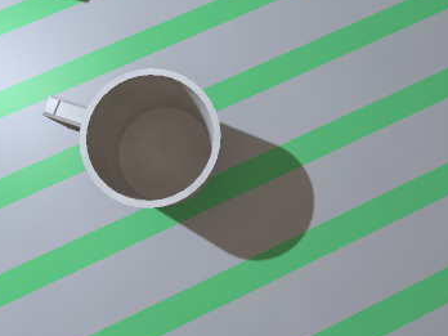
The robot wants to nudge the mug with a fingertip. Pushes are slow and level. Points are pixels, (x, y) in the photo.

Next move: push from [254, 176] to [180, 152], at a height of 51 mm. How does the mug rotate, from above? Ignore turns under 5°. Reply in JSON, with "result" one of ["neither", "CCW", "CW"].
{"result": "neither"}
